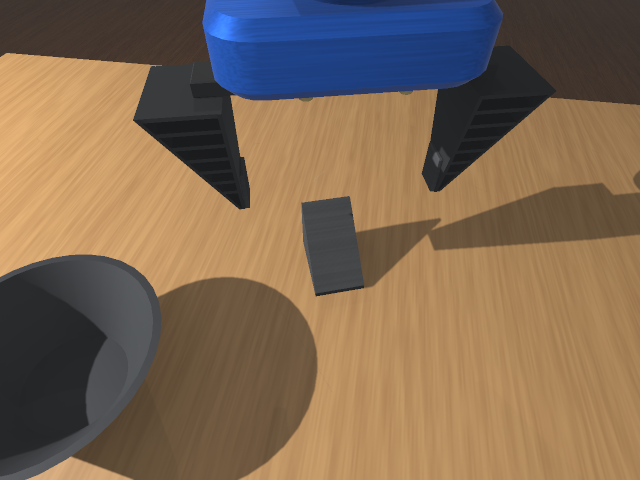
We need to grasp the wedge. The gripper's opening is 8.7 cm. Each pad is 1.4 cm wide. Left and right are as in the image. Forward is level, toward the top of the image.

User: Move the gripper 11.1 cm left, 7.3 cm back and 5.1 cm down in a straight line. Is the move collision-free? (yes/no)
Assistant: no
